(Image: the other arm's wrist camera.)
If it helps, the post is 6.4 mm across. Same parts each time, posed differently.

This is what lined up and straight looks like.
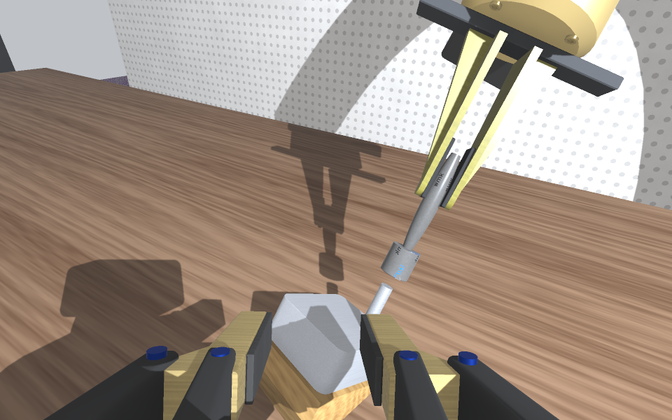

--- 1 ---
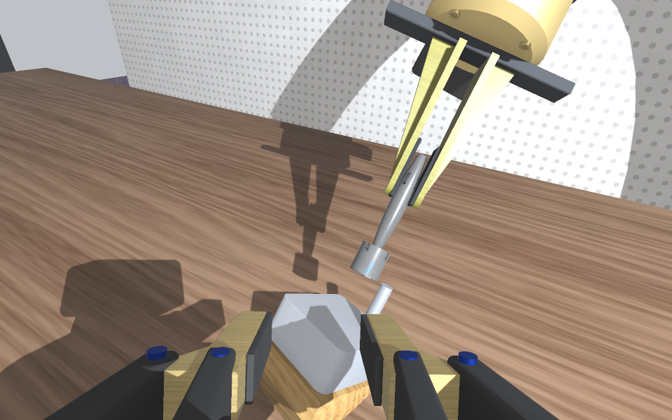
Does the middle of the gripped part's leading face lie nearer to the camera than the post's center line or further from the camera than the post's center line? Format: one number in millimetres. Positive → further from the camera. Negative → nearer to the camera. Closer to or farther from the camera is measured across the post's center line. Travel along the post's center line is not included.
-9.4
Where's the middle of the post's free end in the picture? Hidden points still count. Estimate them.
(387, 286)
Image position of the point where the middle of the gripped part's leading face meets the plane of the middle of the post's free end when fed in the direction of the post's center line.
(361, 277)
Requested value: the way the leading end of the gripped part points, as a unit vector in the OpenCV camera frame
[-0.46, 0.88, -0.09]

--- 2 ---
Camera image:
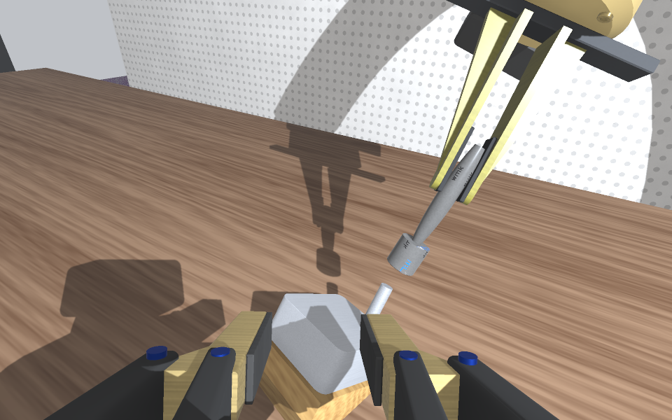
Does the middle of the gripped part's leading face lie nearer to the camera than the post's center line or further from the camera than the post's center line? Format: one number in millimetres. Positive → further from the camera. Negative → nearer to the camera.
-4.9
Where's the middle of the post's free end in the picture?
(387, 286)
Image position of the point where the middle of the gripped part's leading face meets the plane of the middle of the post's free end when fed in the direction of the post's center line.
(387, 289)
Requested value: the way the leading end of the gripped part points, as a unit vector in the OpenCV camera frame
[-0.48, 0.84, 0.26]

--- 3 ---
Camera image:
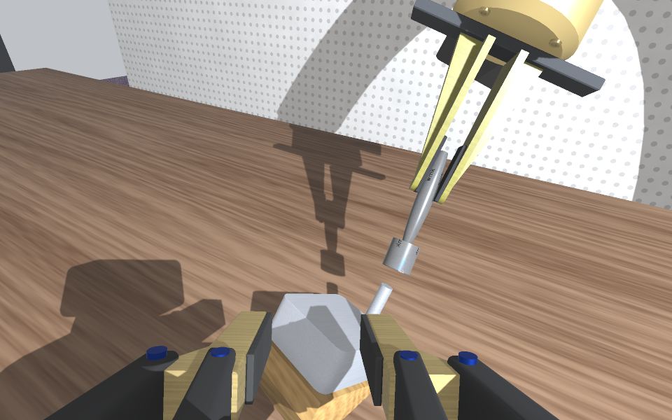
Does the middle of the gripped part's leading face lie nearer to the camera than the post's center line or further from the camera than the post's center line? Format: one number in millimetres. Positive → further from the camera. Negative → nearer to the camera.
2.1
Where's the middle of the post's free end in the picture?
(387, 286)
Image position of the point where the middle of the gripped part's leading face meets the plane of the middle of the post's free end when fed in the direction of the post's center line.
(387, 285)
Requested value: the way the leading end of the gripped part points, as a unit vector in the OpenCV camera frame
[-0.39, 0.92, -0.08]

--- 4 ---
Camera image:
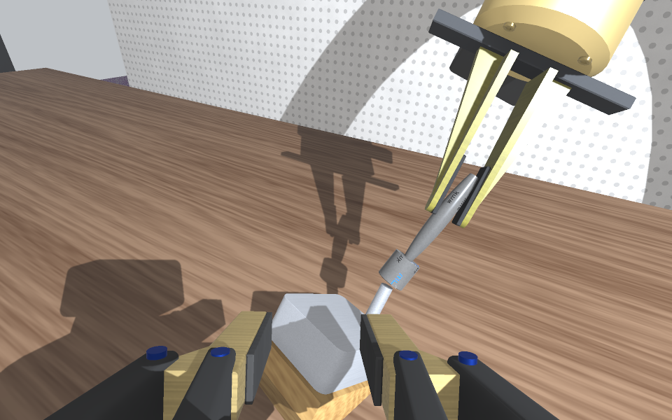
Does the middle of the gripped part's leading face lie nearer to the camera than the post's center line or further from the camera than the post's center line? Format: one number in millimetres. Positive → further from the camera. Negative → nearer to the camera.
0.1
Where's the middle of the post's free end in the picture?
(387, 286)
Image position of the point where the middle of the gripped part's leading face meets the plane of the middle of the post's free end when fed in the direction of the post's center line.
(387, 286)
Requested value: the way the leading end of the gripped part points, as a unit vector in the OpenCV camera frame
[-0.60, 0.79, 0.11]
